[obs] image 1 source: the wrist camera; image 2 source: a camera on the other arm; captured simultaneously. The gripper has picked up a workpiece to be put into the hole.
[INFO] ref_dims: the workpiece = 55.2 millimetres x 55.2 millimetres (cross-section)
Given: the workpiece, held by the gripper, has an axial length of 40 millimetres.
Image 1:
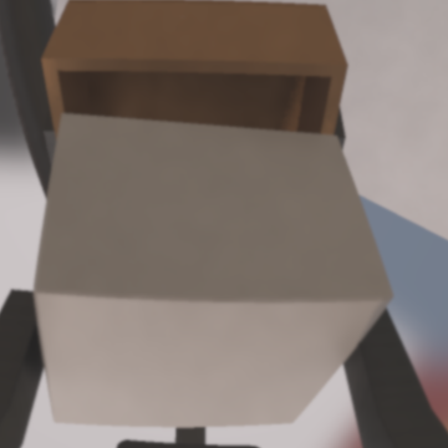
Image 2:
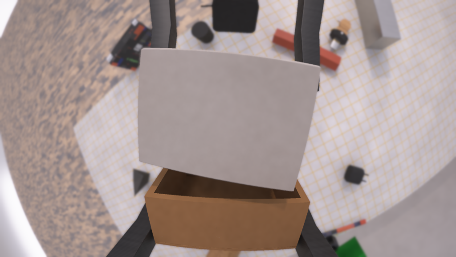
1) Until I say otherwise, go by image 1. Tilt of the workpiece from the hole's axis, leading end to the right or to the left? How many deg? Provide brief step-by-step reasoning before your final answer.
Leading end at (184, 216)
30 mm back along its center line: (192, 332)
If it were straight, that would be at (179, 332)
The difference has a component of 13.5 px to the right
At about 5.18 px/mm, that's 13.5 / 5.18 = 2.6 mm
Its rear end leans asin(2.6 / 30) = 5° that way, so its leading end points to the left
Final answer: 5 degrees left
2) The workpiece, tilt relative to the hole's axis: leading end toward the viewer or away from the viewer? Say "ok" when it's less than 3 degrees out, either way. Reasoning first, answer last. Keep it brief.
If it were straight, the workpiece would be seen about 49° from end-on
It's seen about 49° from end-on
Its rear end leans 49 - 49 = 0°
Final answer: ok
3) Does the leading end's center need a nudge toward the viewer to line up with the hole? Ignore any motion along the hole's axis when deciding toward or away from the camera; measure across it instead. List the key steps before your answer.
Image 1: leading end at (184, 216), hole at (192, 172)
Image 2: leading end at (225, 149), hole at (228, 165)
Let g be the gap along the axis, d the offset away from image 1's camera, and s the offset to the right in image 1
s ≈ -1.5 mm
In image 1 it looks 10.0 mm out along the axis: 0.7 g + 0.71 d + 0.01 s = 10.0
In image 2 it looks 6.9 mm out along the axis: 0.9 g - 0.44 d - 0.01 s = 6.9
Solving: g = 9.8 mm, d = 4.4 mm
Final answer: Yes
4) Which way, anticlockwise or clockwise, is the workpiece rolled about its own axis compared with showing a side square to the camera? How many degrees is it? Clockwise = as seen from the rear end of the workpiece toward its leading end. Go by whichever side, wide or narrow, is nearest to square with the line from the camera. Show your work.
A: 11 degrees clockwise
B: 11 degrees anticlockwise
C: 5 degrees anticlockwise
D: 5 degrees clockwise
Across its leading end, its midline runs from (62, 208) to (299, 221)
Square to the camera, that would run from (65, 223) to (303, 207)
So it's rolled about 11° clockwise
Final answer: A
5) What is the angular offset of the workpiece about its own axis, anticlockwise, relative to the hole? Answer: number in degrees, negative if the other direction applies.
-8
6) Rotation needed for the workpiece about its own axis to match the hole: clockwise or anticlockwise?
Anticlockwise
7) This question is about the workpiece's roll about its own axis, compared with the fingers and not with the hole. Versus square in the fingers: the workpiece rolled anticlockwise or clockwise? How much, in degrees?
8 degrees clockwise
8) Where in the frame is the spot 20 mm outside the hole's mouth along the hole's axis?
(190, 239)
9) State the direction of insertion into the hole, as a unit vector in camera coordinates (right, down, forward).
[0.01, -0.65, 0.76]
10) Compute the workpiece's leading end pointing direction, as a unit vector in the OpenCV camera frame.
[-0.07, -0.65, 0.76]
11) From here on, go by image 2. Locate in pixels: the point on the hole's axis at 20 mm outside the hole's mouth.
(229, 125)
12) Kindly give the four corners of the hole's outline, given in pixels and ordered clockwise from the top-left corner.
(184, 143), (273, 146), (300, 197), (153, 192)
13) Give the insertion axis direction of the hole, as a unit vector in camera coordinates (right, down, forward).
[-0.03, 0.96, 0.27]
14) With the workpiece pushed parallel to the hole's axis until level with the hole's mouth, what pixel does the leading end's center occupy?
(224, 168)
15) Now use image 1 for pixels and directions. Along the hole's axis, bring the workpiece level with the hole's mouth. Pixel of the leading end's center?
(185, 185)
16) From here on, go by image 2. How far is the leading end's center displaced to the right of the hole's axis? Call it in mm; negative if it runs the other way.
-1.7
